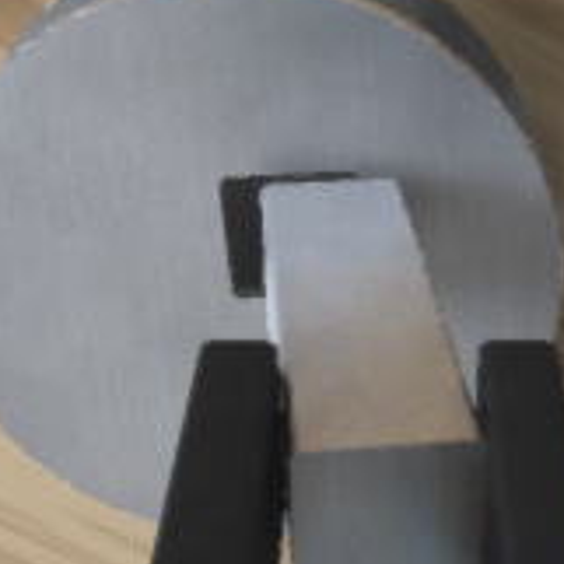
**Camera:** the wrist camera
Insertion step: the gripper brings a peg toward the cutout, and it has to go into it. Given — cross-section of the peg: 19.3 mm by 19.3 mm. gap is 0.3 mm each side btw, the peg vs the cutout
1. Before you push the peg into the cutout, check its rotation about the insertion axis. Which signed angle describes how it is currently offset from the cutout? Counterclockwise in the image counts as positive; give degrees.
-3°

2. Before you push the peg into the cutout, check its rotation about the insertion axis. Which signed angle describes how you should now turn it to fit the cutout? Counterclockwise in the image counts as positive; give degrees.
+3°

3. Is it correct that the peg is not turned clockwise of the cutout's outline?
No

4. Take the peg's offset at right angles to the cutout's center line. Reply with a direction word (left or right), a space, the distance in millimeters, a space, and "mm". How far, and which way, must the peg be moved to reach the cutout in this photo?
left 6 mm

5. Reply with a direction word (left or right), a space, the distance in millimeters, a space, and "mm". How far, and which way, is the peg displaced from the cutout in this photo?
right 6 mm

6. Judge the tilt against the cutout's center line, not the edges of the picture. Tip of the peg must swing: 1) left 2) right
2

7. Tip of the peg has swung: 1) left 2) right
1

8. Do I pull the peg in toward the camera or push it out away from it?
Push it out away from the camera, 1 mm.
